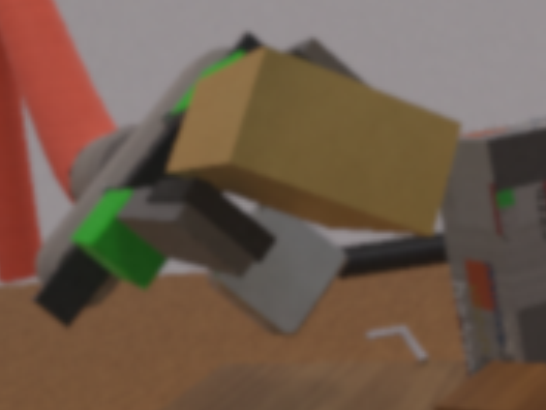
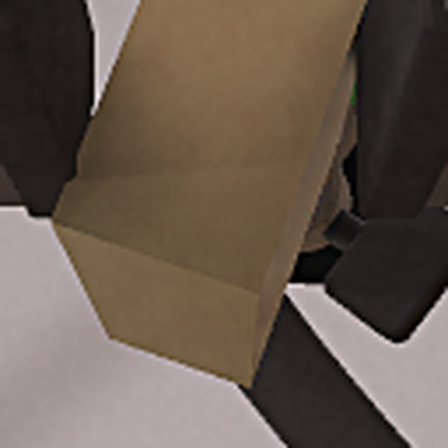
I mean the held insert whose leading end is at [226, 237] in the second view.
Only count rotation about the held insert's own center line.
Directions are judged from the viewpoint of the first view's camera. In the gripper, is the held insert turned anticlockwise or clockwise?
Anticlockwise
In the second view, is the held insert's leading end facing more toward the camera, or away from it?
Away
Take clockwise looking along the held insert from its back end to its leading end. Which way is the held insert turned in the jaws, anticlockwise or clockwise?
Clockwise
